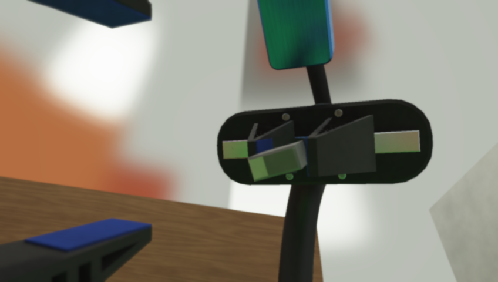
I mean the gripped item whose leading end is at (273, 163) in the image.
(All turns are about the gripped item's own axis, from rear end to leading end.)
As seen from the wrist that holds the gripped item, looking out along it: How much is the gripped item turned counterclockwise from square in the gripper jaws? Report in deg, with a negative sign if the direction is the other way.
-13
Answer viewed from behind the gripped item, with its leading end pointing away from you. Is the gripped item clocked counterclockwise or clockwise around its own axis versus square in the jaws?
Clockwise
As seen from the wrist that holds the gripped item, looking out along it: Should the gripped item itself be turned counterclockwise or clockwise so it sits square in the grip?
Counterclockwise
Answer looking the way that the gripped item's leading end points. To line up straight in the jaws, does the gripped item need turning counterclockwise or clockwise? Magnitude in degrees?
Counterclockwise, 13 deg
